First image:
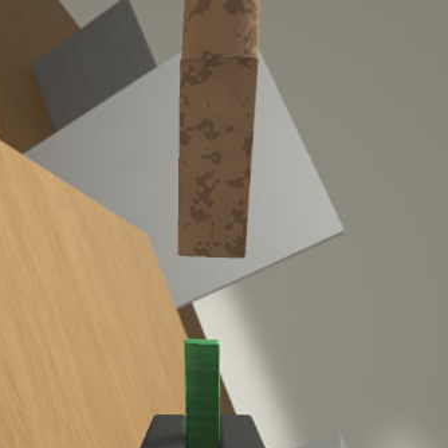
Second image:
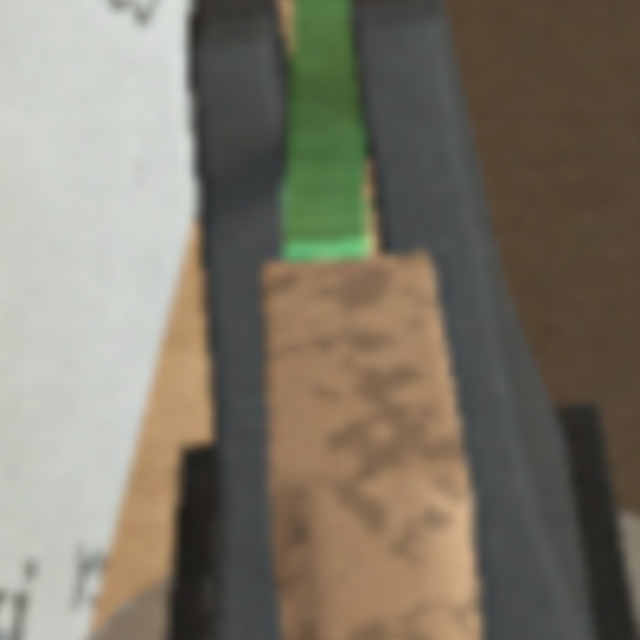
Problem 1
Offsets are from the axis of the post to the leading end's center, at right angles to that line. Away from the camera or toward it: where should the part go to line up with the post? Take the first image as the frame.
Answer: Toward it

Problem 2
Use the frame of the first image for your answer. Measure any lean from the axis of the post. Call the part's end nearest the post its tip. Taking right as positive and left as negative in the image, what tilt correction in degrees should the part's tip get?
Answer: 2°

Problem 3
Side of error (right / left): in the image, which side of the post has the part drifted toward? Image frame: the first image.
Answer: Right

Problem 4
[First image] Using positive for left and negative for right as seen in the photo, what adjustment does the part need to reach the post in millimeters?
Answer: +1.7 mm

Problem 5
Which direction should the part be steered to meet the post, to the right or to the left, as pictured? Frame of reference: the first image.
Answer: It should be steered to the left.
